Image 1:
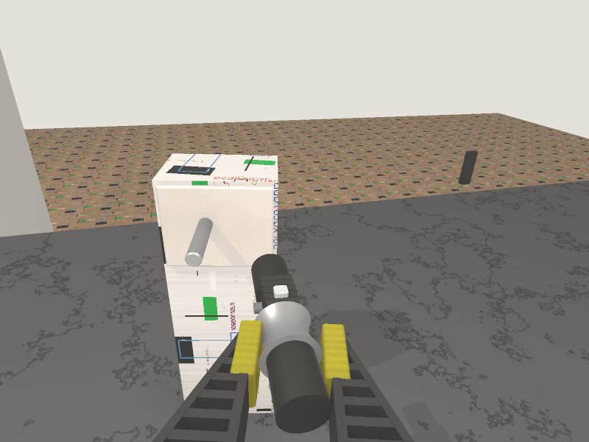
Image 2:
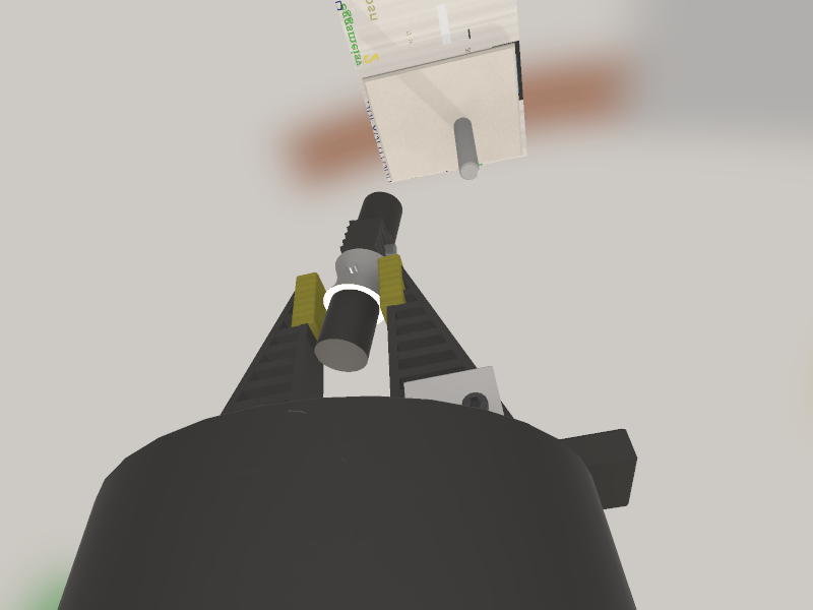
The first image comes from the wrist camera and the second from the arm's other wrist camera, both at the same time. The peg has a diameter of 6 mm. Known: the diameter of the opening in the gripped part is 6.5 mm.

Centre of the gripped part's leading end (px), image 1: (268, 268)
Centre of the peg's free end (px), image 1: (193, 260)
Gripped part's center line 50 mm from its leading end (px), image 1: (299, 393)
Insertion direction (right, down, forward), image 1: [-0.04, -0.46, 0.89]
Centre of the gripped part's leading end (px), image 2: (382, 207)
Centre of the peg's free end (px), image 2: (469, 171)
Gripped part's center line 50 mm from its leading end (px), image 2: (346, 337)
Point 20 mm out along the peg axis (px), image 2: (475, 212)
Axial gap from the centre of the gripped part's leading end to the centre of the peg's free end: 0.0073 m
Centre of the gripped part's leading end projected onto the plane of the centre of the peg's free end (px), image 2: (383, 193)
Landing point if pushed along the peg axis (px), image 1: (269, 256)
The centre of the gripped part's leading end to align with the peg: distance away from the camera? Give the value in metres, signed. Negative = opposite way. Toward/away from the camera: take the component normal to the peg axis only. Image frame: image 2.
-0.0057
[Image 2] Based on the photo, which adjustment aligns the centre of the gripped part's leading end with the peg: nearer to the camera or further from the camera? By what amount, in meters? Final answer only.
Nearer, 0.0057 m
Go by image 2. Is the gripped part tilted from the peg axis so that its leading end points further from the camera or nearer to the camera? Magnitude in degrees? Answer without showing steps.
Nearer, 1.0 degrees
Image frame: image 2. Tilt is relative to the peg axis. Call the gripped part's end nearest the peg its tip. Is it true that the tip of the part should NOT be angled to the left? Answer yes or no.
no
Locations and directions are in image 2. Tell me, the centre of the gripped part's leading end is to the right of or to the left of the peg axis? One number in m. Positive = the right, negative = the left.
-0.0264
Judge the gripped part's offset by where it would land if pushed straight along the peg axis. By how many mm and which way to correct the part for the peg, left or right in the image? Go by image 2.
26.4 mm right
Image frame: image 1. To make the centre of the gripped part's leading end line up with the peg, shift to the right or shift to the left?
Left
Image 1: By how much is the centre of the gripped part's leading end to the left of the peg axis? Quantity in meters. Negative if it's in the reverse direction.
-0.0261
